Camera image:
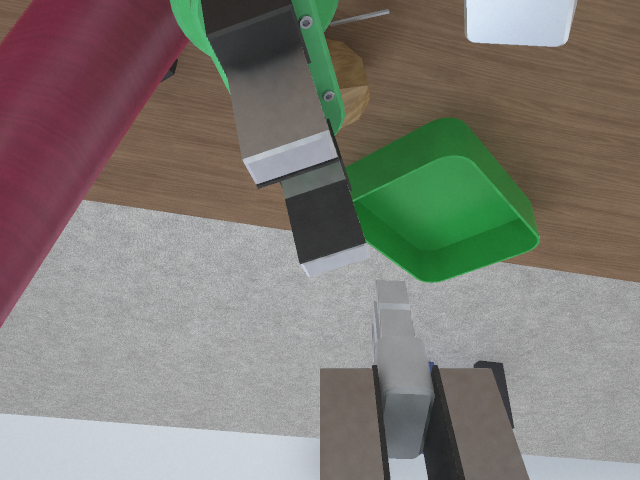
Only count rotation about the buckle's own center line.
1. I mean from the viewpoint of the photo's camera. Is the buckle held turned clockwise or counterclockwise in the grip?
clockwise
